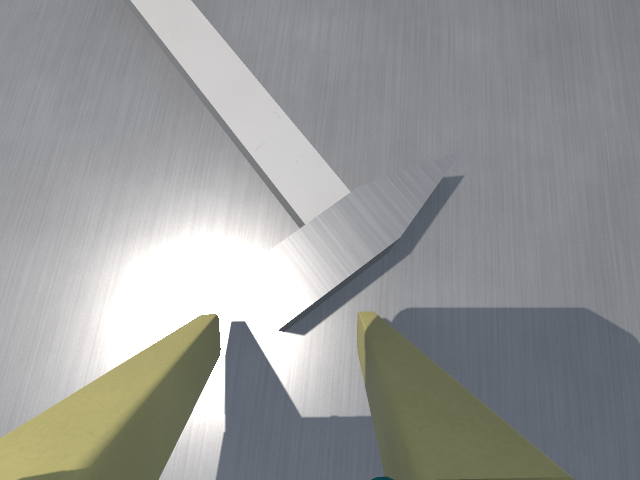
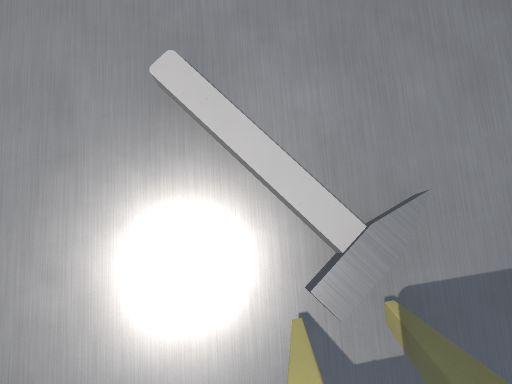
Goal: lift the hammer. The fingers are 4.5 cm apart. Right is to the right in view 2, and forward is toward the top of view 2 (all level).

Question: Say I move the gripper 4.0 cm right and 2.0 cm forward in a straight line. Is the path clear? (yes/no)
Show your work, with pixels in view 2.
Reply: Path of the gripper's tip: (344, 320) to (415, 281)
Height above the table: 1.5 cm to 1.5 cm
After 1.5 cm, a finger hits the hammer at (325, 305).
Answer: no
